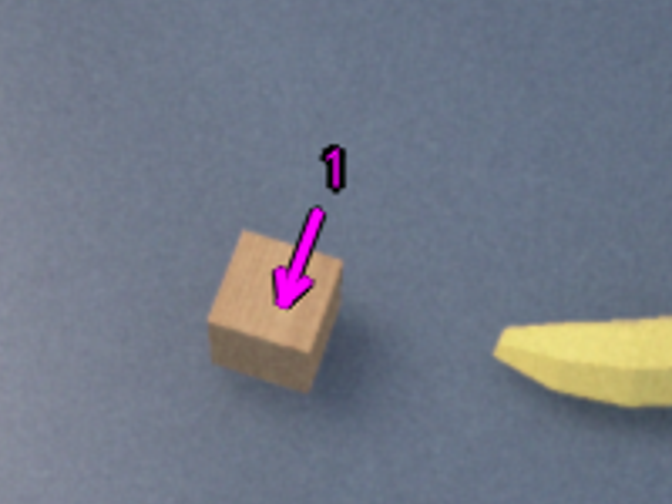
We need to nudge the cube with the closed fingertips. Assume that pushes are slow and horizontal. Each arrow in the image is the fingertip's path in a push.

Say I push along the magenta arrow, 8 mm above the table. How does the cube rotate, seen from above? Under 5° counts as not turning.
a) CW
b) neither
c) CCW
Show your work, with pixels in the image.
The push goes from [317, 213] to [284, 302].
In the image, it goes mostly down.
The center of mass is at [276, 313]. Projected to the push's height, it's at [276, 322].
The push's line passes through the center of mass.
Pushing down, through the center of mass, slides it with almost no turn.
Answer: b
